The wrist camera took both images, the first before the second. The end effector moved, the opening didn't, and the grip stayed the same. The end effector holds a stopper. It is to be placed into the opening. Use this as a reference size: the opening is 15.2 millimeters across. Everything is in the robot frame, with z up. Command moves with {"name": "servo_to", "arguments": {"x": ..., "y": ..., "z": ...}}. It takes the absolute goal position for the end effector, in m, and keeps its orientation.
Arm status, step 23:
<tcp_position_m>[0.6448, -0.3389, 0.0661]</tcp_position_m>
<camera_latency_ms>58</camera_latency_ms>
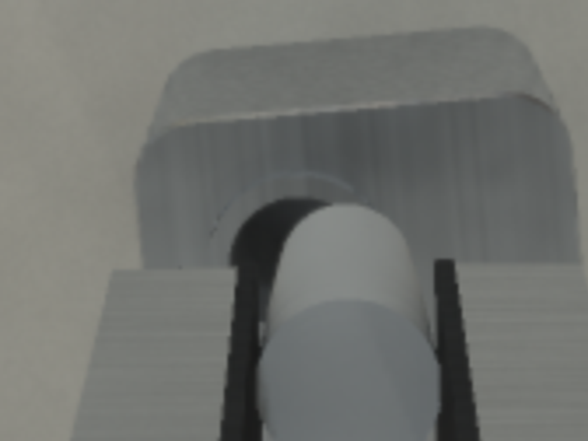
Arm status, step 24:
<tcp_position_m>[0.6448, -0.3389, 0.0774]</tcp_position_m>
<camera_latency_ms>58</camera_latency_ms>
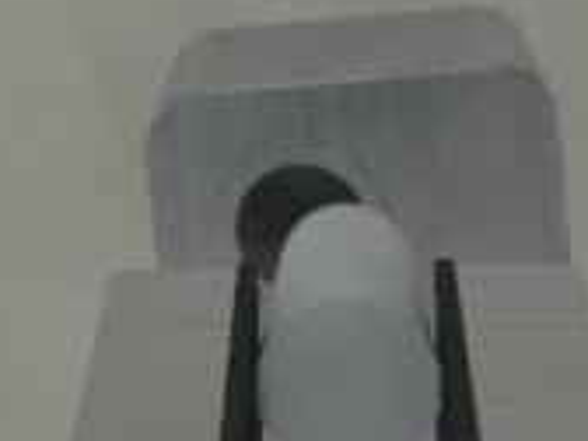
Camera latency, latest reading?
58 ms
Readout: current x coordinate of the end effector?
0.6448
